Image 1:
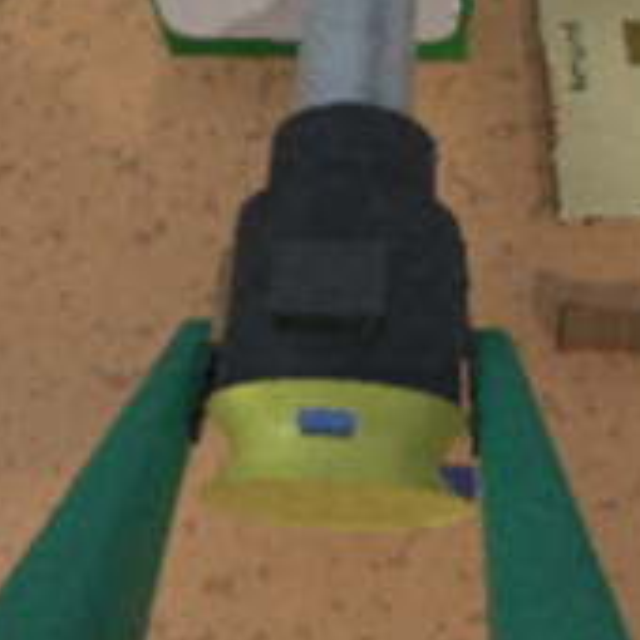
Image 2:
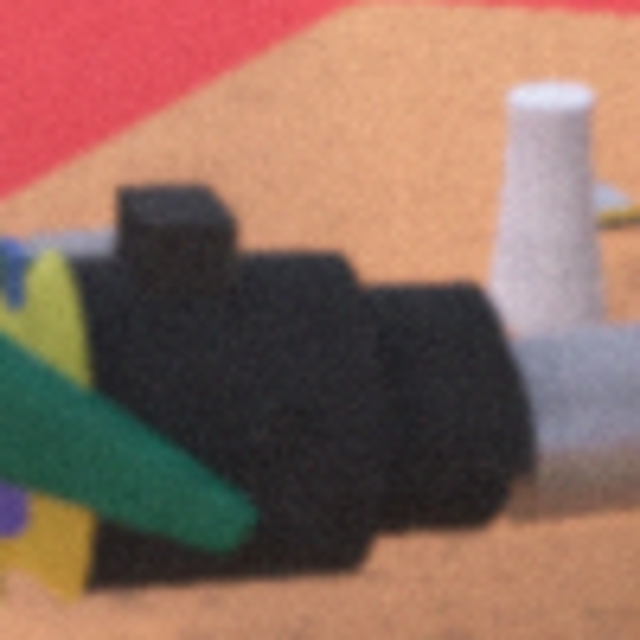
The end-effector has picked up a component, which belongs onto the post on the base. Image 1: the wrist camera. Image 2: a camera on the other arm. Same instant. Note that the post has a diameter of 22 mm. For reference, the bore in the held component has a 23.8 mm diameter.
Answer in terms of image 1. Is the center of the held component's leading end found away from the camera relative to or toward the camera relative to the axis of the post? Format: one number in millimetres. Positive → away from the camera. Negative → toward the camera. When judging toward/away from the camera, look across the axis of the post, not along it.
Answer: -4

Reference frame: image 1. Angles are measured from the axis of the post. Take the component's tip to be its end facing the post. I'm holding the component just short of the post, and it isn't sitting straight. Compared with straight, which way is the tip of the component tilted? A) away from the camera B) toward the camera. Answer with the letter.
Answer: A
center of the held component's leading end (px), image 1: [354, 149]
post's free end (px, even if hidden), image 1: [350, 150]
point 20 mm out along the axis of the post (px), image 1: [344, 255]
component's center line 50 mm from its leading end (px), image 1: [337, 433]
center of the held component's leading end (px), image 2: [474, 405]
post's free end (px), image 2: [488, 434]
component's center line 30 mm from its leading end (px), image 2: [220, 418]
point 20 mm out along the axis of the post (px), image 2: [321, 455]
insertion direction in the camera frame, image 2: [0.98, -0.12, 0.18]
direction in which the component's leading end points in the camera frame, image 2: [0.98, -0.05, 0.21]
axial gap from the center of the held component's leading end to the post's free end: 2 mm
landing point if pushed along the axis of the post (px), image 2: [491, 403]
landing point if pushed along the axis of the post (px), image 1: [354, 139]
